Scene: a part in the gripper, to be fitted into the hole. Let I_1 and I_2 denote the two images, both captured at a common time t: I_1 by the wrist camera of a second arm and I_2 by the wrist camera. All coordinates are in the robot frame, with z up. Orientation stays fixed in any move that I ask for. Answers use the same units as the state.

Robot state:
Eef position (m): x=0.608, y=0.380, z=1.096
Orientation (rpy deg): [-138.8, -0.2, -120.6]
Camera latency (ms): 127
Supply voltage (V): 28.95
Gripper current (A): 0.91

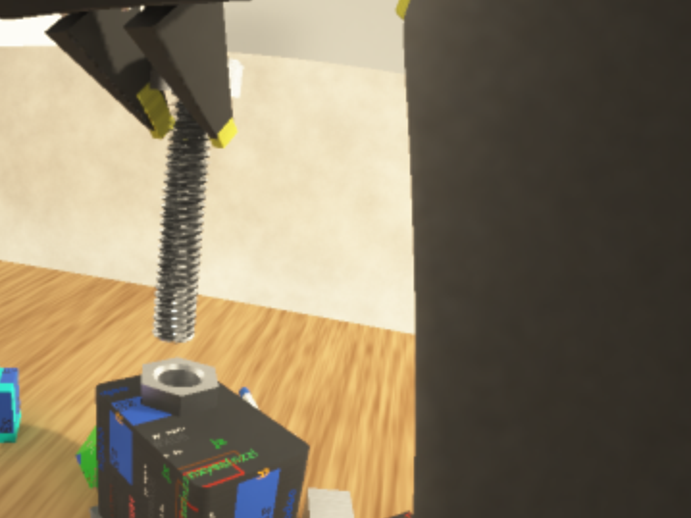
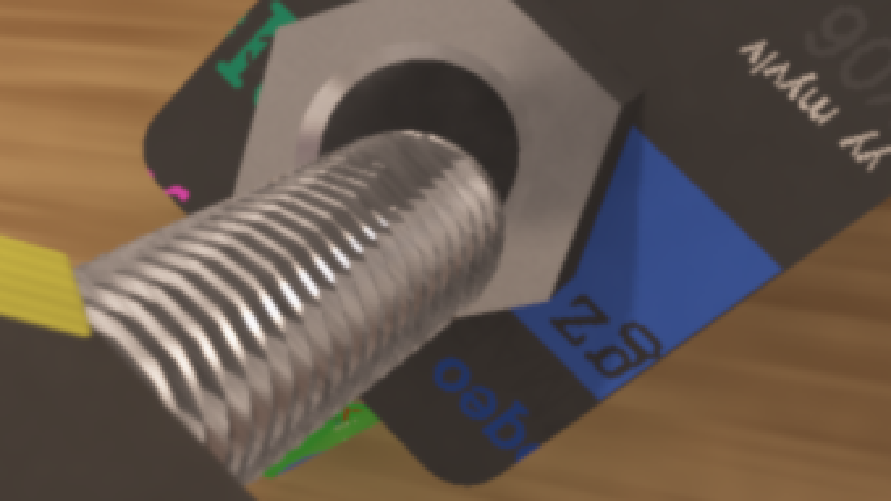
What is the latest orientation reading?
[-138.8, -0.2, -120.6]
